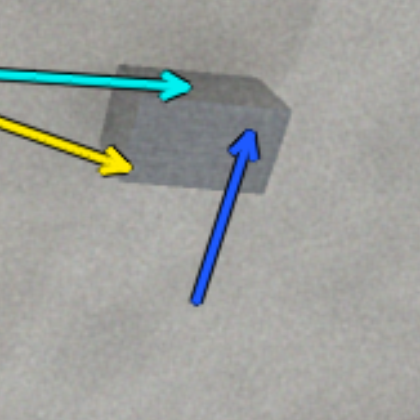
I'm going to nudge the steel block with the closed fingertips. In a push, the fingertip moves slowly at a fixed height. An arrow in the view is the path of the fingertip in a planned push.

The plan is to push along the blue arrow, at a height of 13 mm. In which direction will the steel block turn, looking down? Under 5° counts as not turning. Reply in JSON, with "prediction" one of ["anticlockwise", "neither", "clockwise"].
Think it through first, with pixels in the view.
The push goes from [196, 300] to [250, 134].
In the view, it goes mostly up.
The center of mass is at [189, 128]. Projected to the push's height, it's at [193, 133].
The push's line passes right of the center of mass.
Pushing up, right of the center of mass, turns it counterclockwise.
Answer: {"prediction": "anticlockwise"}
